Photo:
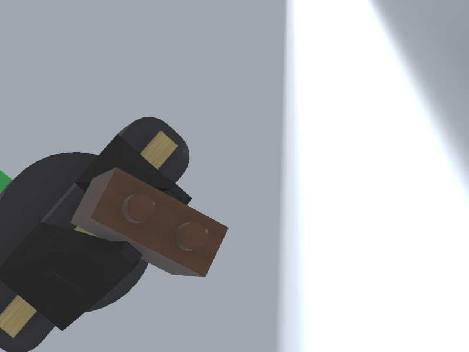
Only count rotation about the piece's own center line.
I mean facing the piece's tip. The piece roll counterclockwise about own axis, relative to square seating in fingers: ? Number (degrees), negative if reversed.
14
